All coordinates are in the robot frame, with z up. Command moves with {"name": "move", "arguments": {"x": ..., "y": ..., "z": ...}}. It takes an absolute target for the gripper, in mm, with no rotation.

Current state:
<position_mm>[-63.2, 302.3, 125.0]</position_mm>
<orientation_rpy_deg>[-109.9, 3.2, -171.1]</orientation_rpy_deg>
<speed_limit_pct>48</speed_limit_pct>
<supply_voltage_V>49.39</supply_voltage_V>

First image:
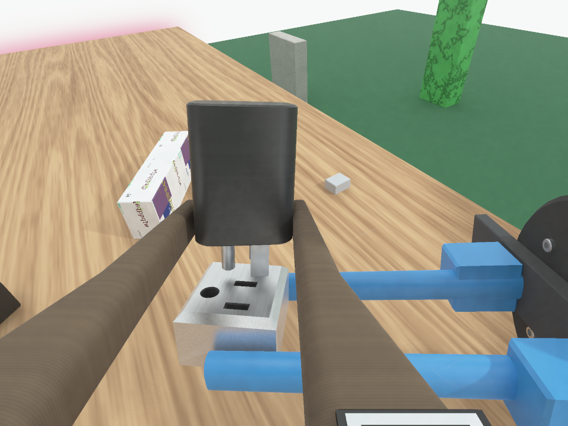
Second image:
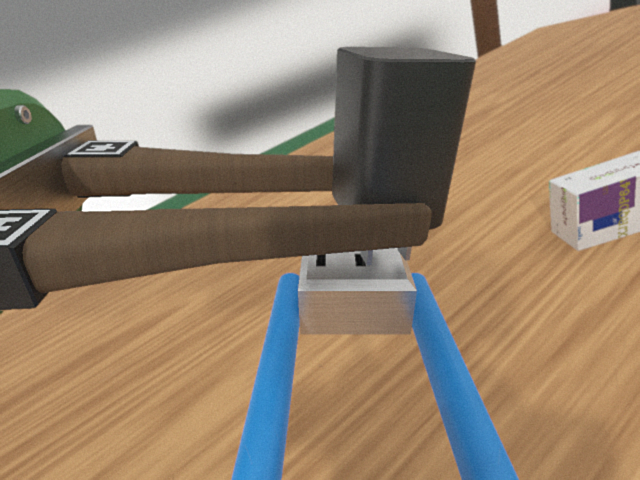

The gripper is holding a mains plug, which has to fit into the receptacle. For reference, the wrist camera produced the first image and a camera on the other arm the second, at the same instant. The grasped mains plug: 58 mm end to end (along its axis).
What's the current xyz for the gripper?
[-63.2, 302.3, 125.0]
